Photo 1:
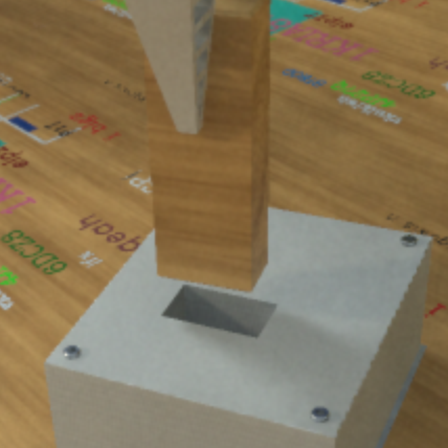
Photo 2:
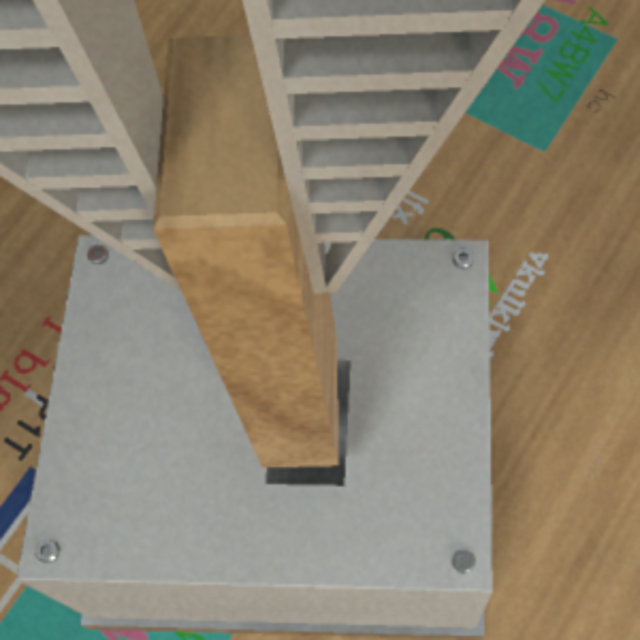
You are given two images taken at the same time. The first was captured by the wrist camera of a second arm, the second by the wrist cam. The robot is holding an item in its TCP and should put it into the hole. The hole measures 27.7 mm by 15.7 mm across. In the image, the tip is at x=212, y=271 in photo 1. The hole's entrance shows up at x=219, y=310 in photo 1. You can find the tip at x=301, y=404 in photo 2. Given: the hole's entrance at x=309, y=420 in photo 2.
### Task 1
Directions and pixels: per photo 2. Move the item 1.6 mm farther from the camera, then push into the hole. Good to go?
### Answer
Not yet. Roll the item 3° clockwise, as seen from its rear end. Then make that move, and guide it straight in.
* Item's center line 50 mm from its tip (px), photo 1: x=208, y=96
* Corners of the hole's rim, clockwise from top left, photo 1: x=184, y=284, x=278, y=304, x=257, y=338, x=160, y=315
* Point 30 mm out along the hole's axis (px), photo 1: x=217, y=214
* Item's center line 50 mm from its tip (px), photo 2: x=258, y=249
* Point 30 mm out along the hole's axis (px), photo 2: x=290, y=350
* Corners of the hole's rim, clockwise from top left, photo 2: x=275, y=358, x=350, y=360, x=344, y=486, x=265, y=484
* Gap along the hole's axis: 12.0 mm
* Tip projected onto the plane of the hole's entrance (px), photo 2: x=308, y=428
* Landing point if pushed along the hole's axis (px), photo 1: x=213, y=308
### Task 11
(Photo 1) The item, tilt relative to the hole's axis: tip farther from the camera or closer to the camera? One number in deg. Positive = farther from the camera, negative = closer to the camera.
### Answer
0
